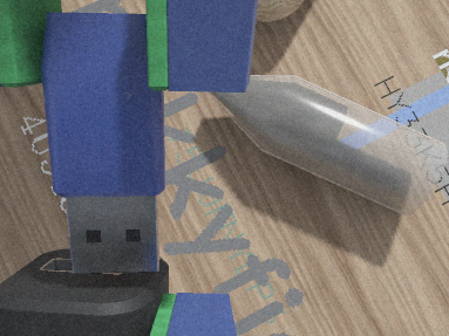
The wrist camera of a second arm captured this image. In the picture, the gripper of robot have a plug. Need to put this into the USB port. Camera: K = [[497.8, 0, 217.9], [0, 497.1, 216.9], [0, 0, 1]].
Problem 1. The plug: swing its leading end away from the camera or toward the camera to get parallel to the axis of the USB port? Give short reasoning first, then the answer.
If it were straight, the plug would be seen about 71° from end-on
It's seen about 65° from end-on
Its rear end leans 71 - 65 = 6° toward the camera, so its leading end points away from the camera
So: toward

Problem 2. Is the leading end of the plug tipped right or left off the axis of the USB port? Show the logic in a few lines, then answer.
Leading end at [117, 267]
30 mm back along its center line: [104, 46]
If it were straight, that would be at [111, 47]
The difference has a component of 7.6 px left
At about 8.1 px/mm, that's 7.6 / 8.1 = 0.9 mm
Its rear end leans asin(0.9 / 30) = 2° that way, so its leading end points right
So: right

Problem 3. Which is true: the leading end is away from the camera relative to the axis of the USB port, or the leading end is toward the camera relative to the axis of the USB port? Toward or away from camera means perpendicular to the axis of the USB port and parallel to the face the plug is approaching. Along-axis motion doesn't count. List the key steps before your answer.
Leading end at [117, 267], USB port at [86, 266]
Gap along the axis ≈ 2.7 mm
Pushed straight in, it lands at [117, 285]
Its miss has a component of 20.6 px toward the camera
Scale that way ≈ 2.27 px/mm
Offset = 20.6 / 2.27 = 9.1 mm
So: toward

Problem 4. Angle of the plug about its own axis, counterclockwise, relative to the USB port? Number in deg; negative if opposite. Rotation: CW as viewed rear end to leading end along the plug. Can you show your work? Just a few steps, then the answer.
Across its leading end, its midline runs from [74, 268] to [159, 266]
Matched to the USB port, that would run from [76, 265] to [158, 269]
So it's rolled about 10° counterclockwise
So: 10

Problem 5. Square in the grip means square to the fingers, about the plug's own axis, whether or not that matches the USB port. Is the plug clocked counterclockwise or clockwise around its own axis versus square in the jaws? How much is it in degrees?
counterclockwise, 10°

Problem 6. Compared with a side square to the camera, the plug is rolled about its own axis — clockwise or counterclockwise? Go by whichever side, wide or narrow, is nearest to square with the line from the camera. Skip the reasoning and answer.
clockwise
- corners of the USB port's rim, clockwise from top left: [40, 269], [54, 259], [129, 263], [121, 274]
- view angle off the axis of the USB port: 71°
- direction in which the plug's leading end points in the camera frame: [-0.01, 0.94, 0.33]
